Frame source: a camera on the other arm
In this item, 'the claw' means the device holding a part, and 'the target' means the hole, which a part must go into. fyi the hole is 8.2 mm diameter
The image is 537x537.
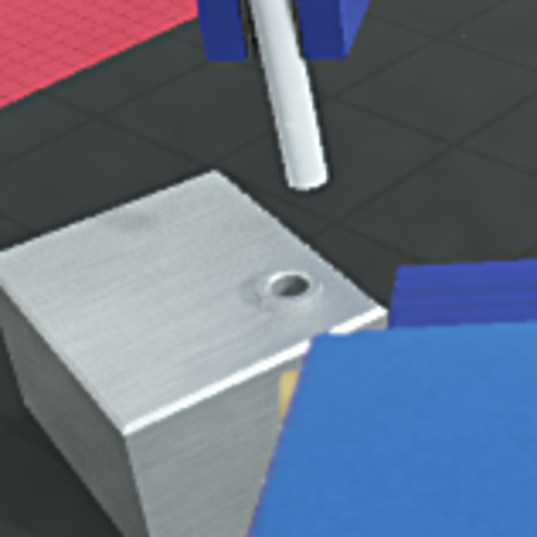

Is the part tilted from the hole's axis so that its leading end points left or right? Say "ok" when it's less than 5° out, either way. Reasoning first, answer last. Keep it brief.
Leading end at (307, 179)
30 mm back along its center line: (278, 37)
If it were straight, that would be at (288, 40)
The difference has a component of 10.0 px left
At about 5.48 px/mm, that's 10.0 / 5.48 = 1.8 mm
Its upper end leans asin(1.8 / 30) = 3° that way, so its leading end points right
Answer: ok
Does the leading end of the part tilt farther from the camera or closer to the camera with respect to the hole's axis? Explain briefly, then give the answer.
If it were straight, the part would be seen about 59° from end-on
It's seen about 62° from end-on
Its upper end leans 62 - 59 = 3° farther from the camera, so its leading end points closer to the camera
Answer: closer
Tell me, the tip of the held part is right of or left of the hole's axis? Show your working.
Leading end at (307, 179), hole at (288, 284)
Gap along the axis ≈ 22.6 mm
Pushed straight in, it lands at (320, 272)
Its miss has a component of 32.6 px right
Scale that way ≈ 4.94 px/mm
Offset = 32.6 / 4.94 = 6.6 mm
Answer: right
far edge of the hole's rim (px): (287, 272)
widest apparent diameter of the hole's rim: 41 px
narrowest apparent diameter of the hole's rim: 23 px
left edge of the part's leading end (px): (288, 182)
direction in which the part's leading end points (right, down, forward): [0.10, 0.84, 0.53]
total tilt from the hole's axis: 5°
